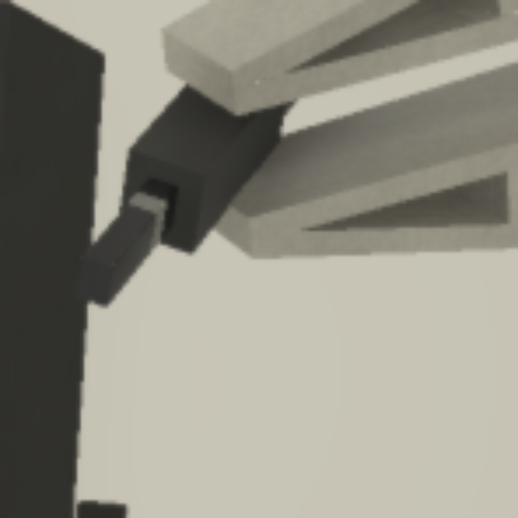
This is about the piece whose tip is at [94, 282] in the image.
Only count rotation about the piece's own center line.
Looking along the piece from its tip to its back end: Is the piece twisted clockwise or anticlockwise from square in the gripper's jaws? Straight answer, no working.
Clockwise

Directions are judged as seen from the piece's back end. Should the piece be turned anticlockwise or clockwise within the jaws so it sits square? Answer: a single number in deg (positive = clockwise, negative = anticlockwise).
17

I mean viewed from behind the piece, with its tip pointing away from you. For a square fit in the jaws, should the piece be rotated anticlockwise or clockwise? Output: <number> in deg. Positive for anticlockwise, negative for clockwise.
-17
